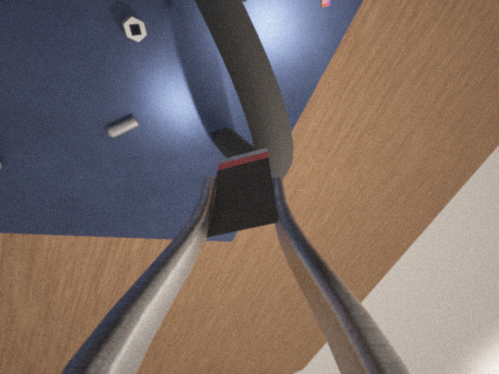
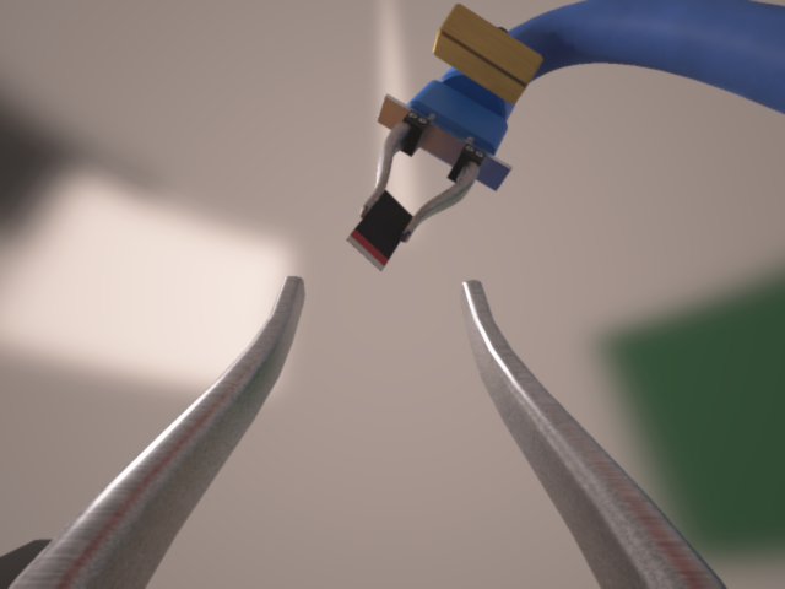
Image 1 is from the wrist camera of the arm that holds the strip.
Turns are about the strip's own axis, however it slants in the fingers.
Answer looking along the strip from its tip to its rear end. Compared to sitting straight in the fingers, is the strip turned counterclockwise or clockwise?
Clockwise
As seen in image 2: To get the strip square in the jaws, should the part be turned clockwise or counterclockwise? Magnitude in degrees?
Counterclockwise, 18 deg
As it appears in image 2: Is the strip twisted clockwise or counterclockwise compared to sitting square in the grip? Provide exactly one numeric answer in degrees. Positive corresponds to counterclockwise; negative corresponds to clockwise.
-18
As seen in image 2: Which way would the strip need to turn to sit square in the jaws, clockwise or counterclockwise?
Counterclockwise
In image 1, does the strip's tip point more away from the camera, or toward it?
Away
